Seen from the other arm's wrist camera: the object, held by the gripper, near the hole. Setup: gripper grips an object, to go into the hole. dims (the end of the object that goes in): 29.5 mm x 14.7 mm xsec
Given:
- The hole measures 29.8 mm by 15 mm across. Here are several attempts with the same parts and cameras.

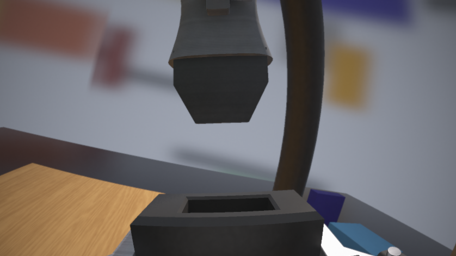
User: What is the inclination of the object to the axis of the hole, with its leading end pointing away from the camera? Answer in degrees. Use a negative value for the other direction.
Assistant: 0
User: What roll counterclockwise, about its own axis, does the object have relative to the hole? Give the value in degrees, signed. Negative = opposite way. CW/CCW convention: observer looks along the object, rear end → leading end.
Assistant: -1
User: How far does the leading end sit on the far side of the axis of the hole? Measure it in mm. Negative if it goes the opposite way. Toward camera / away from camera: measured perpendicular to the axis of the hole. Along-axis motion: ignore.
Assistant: +3.8
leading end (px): (222, 122)
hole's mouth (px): (228, 203)

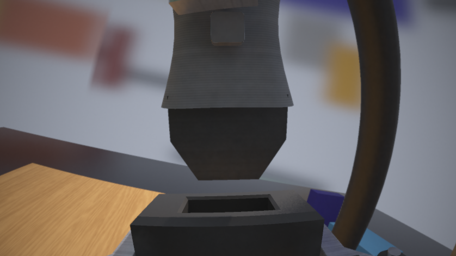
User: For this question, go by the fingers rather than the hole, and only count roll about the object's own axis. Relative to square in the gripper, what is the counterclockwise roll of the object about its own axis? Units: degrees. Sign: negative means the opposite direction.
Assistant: +11
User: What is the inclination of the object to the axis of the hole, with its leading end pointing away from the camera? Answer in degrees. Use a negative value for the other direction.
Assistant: +12
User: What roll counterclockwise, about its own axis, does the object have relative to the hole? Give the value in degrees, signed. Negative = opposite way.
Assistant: 0
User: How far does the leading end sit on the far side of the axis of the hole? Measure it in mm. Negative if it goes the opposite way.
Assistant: -6.5
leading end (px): (228, 173)
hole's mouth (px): (228, 203)

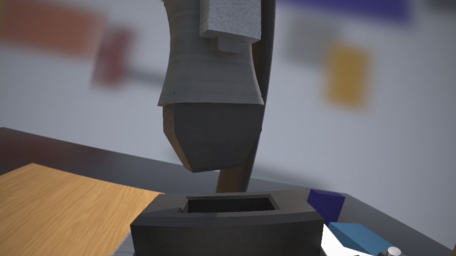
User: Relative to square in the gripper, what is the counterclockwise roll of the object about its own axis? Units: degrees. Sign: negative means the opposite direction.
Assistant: 0
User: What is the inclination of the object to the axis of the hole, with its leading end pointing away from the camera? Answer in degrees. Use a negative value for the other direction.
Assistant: +2
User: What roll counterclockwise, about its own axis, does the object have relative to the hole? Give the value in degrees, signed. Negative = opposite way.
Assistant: +27
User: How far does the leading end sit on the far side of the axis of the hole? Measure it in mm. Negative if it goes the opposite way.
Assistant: +2.5
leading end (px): (212, 167)
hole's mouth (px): (228, 203)

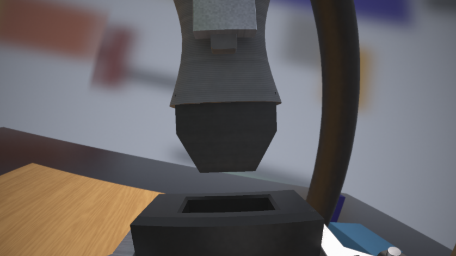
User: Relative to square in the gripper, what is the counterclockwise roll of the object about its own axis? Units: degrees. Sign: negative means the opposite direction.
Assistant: 0
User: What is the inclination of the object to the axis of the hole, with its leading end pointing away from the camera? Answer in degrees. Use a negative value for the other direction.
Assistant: 0
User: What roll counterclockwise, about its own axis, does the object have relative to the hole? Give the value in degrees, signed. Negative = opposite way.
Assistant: 0
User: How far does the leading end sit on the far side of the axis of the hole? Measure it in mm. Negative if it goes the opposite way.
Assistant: 0.0
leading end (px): (227, 169)
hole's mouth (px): (228, 203)

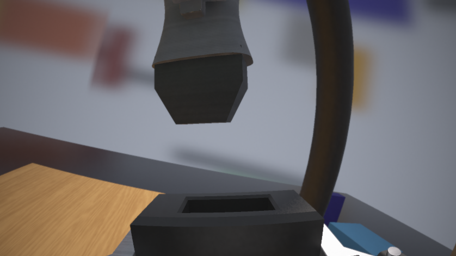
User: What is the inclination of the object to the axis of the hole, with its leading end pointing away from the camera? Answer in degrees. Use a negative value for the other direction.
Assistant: 0
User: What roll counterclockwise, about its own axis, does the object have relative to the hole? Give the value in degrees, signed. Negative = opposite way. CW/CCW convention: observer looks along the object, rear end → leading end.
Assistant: -12
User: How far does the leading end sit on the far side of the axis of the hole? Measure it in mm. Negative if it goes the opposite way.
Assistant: +5.2
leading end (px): (203, 123)
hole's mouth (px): (228, 203)

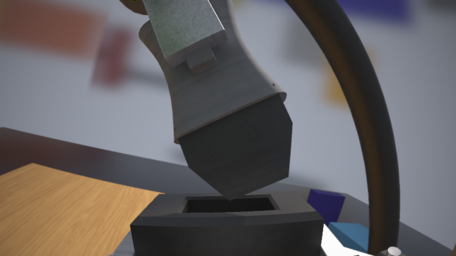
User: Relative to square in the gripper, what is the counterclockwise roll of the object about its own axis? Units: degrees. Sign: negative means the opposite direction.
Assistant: 0
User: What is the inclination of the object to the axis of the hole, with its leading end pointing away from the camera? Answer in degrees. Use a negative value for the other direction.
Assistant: -12
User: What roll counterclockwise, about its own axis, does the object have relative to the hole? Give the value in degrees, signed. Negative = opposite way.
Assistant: -9
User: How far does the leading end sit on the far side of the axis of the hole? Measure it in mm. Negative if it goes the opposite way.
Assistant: -10.1
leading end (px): (259, 187)
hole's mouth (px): (228, 203)

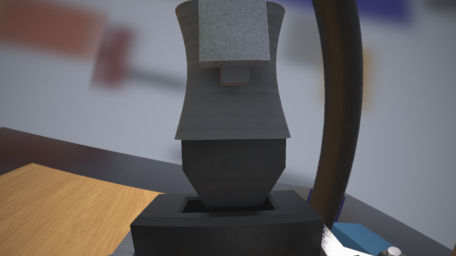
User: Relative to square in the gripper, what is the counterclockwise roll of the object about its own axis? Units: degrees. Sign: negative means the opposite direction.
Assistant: +2
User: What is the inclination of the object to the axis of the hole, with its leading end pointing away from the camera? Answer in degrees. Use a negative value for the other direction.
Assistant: +1
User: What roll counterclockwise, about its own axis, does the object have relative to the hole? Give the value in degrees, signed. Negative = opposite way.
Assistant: +2
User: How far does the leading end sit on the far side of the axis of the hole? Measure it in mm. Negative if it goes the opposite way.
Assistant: -2.6
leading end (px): (233, 201)
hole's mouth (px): (228, 203)

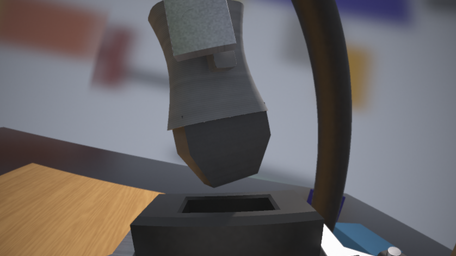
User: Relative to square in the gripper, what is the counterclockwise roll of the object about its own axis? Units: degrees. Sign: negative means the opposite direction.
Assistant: +27
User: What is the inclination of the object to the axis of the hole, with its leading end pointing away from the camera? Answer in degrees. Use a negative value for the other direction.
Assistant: +1
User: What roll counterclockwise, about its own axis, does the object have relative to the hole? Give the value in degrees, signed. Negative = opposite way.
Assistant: +27
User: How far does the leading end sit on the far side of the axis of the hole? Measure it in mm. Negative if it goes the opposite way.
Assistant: +4.7
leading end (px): (230, 178)
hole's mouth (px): (228, 203)
